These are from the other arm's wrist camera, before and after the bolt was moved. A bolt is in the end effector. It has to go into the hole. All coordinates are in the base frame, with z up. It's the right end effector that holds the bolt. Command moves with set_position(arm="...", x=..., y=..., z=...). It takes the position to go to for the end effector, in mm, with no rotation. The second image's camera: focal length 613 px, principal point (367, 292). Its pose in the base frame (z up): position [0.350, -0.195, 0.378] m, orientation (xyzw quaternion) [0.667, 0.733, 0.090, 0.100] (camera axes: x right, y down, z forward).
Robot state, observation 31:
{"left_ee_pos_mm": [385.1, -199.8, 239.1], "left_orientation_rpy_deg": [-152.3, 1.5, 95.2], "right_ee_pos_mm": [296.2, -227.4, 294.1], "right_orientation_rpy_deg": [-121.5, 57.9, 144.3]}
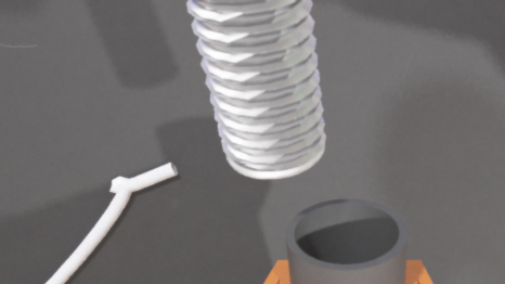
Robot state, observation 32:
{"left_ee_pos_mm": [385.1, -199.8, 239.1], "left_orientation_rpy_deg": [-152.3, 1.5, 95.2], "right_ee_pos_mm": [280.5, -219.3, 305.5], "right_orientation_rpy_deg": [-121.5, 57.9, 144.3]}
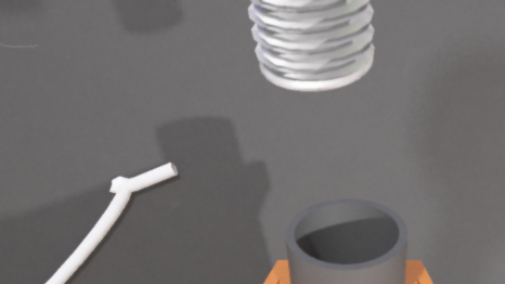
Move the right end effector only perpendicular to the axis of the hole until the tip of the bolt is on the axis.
set_position(arm="right", x=281.3, y=-214.8, z=307.8)
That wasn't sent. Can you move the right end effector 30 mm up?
set_position(arm="right", x=280.5, y=-219.3, z=335.5)
